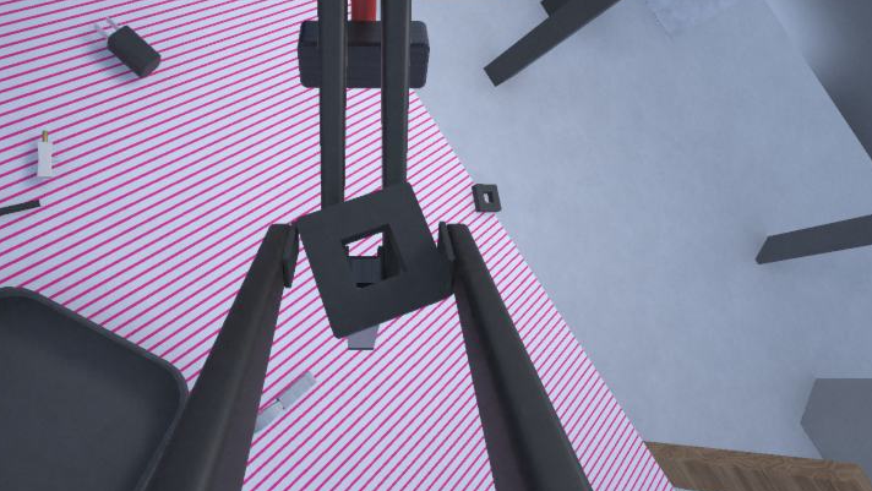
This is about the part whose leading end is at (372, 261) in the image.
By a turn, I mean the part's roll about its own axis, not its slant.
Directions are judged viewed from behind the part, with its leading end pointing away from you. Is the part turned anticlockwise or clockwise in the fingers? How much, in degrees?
anticlockwise, 20°
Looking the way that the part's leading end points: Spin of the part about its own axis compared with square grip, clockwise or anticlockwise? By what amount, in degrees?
anticlockwise, 20°
